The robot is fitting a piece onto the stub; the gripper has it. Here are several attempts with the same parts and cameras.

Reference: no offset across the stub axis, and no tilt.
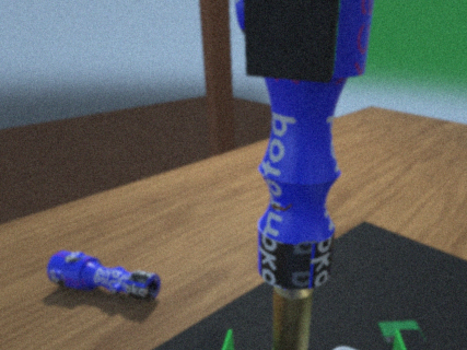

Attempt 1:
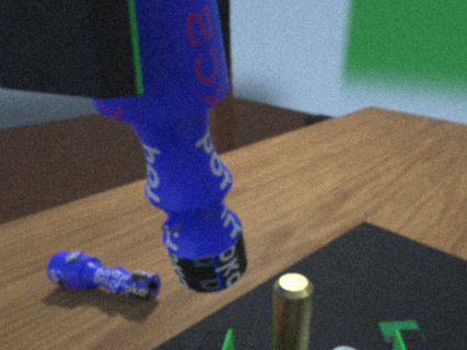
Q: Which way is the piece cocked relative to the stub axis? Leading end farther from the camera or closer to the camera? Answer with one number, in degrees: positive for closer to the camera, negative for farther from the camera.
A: -16
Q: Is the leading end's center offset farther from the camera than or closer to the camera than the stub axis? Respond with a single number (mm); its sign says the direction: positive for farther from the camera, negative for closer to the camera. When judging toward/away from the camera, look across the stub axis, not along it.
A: +5.6
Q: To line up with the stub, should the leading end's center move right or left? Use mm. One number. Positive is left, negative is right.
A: -26.7
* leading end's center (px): (212, 265)
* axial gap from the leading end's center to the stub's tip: 3.4 mm
